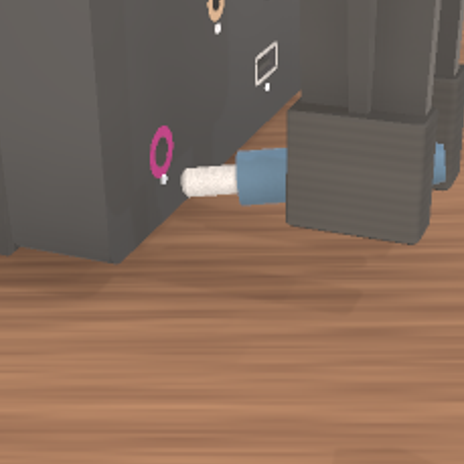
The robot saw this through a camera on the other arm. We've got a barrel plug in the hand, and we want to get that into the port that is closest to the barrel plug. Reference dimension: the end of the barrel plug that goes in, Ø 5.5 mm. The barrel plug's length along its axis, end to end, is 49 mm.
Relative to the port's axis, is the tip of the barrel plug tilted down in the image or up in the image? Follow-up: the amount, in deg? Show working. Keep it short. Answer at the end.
Tip at [183, 183]
30 mm back along its center line: [340, 170]
If it were straight, that would be at [333, 205]
The difference has a component of 35.5 px up in the image
At about 5.46 px/mm, that's 35.5 / 5.46 = 6.5 mm
Its back end leans asin(6.5 / 30) = 13° that way, so its tip points down in the image
Answer: Down, 13 degrees
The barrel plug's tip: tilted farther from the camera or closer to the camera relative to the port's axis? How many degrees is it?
Closer, 13 degrees
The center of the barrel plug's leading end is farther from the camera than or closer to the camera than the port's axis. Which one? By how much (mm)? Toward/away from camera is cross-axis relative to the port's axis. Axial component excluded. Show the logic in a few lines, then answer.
Tip at [183, 183], port at [161, 152]
Gap along the axis ≈ 6.6 mm
Pushed straight in, it lands at [152, 178]
Its miss has a component of 5.2 px closer to the camera
Scale that way ≈ 2.14 px/mm
Offset = 5.2 / 2.14 = 2.4 mm
Answer: Closer, 2.4 mm
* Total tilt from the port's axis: 18 degrees
